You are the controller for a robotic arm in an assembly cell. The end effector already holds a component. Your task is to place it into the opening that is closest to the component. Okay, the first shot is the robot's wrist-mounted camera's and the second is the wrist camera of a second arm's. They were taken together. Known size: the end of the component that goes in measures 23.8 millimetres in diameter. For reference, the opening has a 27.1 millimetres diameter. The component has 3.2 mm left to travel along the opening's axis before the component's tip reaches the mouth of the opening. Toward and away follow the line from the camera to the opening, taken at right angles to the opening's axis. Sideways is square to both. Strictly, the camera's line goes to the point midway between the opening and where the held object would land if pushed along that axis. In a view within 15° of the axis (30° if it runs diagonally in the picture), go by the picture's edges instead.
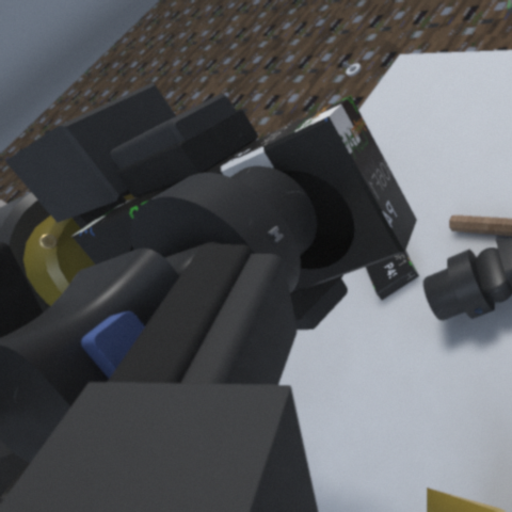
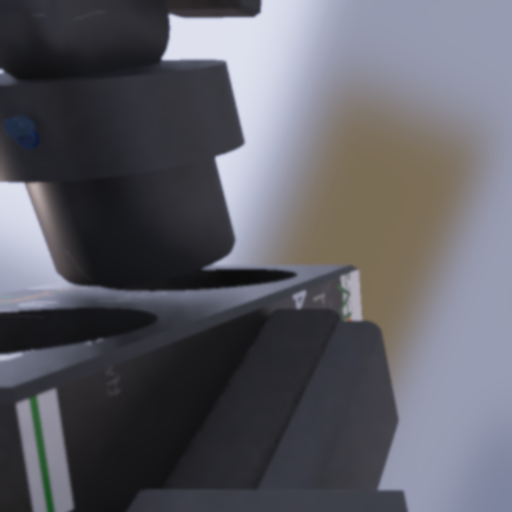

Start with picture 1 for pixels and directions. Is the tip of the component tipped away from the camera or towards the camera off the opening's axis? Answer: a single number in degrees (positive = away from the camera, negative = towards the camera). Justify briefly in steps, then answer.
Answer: Tip at [274, 210]
50 mm back along its center line: [106, 342]
If it were straight, that would be at [160, 338]
The difference has a component of 40.0 px away from the camera
At about 4.14 px/mm, that's 40.0 / 4.14 = 9.7 mm
Its rear end leans asin(9.7 / 50) = 11° that way, so its tip points towards the camera
Answer: -11

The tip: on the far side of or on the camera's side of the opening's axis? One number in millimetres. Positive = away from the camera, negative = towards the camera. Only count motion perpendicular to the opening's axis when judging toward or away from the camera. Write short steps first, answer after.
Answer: Picture 1: tip at [274, 210], opening at [301, 222]
Picture 2: tip at [152, 259], opening at [203, 278]
Let g be the gap along the axis, d the offset away from picture 1's camera, and s the offset to the right in picture 1
s ≈ -6.6 mm
In picture 1 it looks 1.3 mm out along the axis: 0.55 g + 0.83 d + 0.03 s = 1.3
In picture 2 it looks 3.2 mm out along the axis: 0.99 g - 0.12 d - 0.01 s = 3.2
Solving: g = 3.1 mm, d = -0.3 mm
Answer: -0.3

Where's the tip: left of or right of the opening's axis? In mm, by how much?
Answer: Left, 6.6 mm

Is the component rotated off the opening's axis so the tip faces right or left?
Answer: Right
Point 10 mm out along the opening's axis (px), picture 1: [286, 241]
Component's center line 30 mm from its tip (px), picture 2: [86, 44]
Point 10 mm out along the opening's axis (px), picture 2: [196, 212]
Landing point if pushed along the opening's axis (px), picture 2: [154, 280]
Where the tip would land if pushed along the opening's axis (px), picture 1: [279, 204]
